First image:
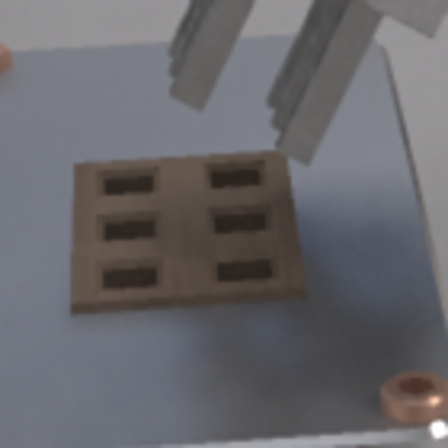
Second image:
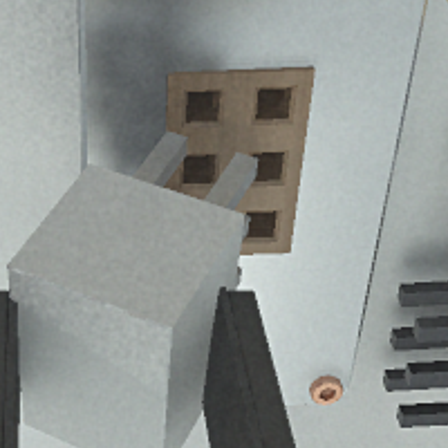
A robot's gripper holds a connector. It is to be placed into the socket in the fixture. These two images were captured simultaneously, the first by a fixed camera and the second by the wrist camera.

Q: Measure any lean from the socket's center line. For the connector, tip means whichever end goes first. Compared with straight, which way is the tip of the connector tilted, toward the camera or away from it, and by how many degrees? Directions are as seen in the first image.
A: Toward the camera, 11°
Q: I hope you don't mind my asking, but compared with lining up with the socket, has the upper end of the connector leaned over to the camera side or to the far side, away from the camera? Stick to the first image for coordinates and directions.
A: Far side
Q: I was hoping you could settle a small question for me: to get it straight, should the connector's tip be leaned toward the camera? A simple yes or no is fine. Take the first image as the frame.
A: No
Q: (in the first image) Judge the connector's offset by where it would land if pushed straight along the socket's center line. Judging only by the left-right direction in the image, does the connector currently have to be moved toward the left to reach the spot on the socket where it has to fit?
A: Yes
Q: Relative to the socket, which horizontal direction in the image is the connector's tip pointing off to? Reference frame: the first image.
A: Left
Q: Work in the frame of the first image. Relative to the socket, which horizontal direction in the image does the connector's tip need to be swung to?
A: Right
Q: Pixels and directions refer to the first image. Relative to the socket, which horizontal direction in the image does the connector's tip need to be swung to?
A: Right
